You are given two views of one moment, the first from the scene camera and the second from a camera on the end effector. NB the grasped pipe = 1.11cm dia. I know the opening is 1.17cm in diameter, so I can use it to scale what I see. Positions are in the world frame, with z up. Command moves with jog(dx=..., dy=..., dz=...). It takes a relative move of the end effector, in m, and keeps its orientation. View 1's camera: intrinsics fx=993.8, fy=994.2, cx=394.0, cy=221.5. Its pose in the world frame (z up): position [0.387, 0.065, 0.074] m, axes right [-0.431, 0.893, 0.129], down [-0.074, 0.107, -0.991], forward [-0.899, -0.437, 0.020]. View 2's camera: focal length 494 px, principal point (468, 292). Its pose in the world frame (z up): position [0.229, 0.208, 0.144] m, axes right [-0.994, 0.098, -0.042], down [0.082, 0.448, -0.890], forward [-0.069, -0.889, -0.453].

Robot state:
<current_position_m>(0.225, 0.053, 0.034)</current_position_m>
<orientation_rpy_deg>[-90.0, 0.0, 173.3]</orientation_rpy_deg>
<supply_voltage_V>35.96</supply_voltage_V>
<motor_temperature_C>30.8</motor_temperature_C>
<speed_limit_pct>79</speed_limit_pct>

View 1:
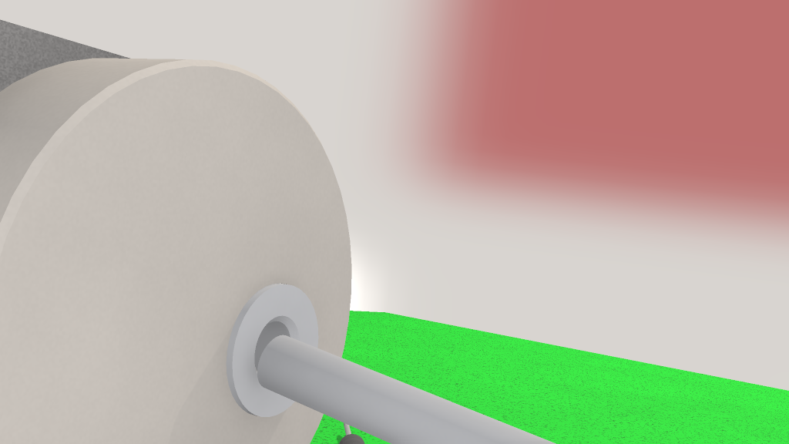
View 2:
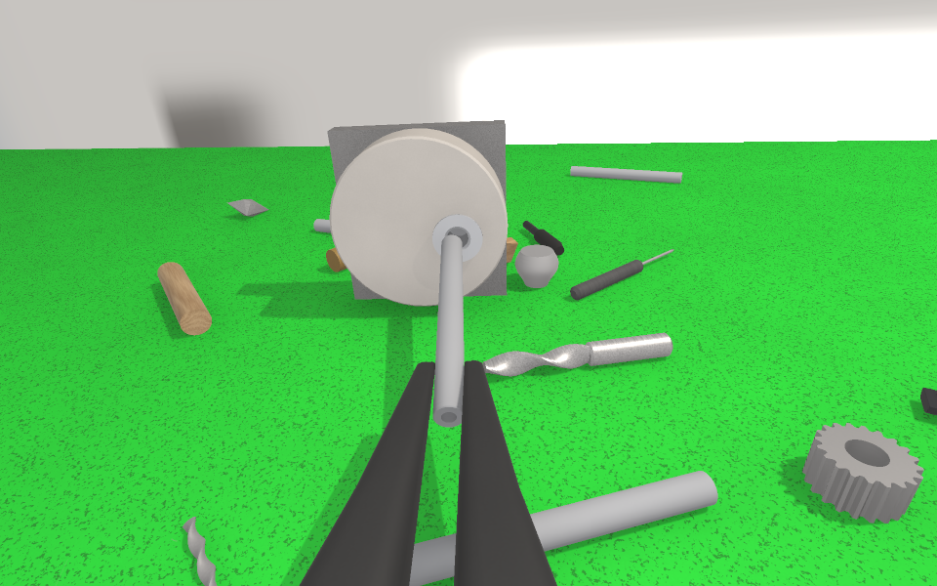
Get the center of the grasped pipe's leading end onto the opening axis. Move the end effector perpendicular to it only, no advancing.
jog(dx=-0.003, dy=0.000, dz=0.002)
